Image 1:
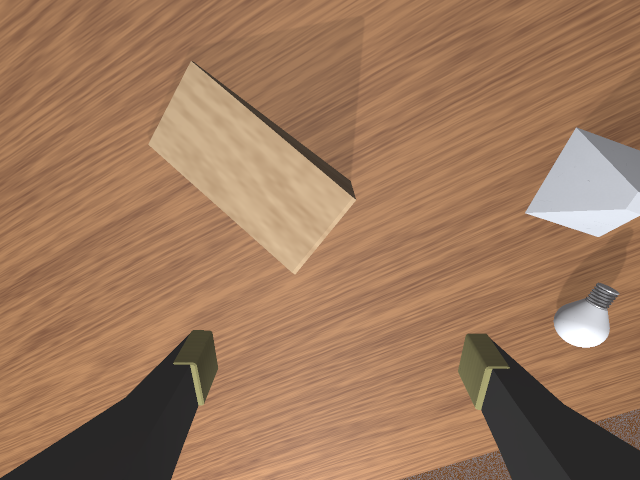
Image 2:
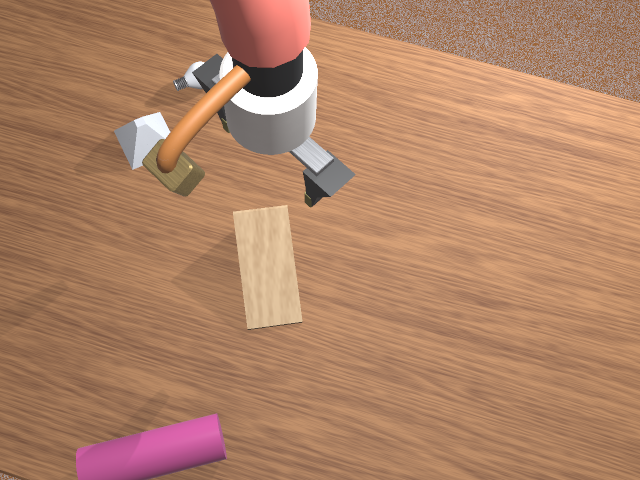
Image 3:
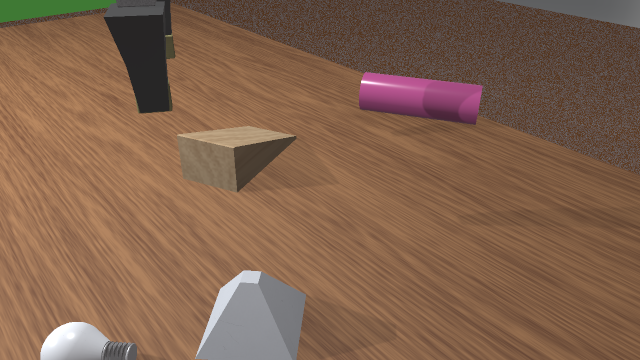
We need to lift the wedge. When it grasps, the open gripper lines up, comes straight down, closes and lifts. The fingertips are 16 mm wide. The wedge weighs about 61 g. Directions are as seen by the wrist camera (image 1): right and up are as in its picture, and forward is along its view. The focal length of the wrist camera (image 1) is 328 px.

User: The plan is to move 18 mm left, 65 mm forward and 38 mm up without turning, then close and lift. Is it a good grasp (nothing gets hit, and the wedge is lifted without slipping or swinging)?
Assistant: No.
